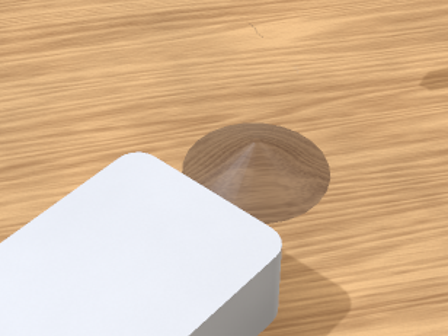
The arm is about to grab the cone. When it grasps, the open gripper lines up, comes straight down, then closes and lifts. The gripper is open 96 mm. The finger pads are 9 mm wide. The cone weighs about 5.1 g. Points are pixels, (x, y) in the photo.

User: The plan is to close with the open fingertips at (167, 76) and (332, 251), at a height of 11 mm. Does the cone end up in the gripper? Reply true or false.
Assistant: false
